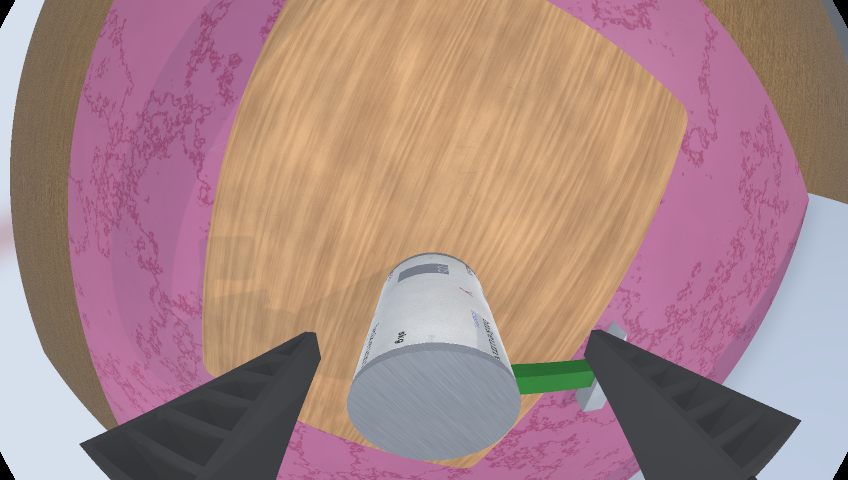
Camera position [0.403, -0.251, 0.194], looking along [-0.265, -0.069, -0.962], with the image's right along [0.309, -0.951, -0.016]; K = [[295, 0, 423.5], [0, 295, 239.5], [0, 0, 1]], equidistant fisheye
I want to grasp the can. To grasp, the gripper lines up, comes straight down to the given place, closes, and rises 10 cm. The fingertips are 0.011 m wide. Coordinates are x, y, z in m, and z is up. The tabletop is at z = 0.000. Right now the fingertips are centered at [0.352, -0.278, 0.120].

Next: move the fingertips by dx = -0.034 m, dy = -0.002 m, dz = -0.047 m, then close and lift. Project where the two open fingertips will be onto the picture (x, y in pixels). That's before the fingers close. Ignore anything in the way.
[341, 342] and [516, 344]

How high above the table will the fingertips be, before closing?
0.073 m

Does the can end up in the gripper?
Yes
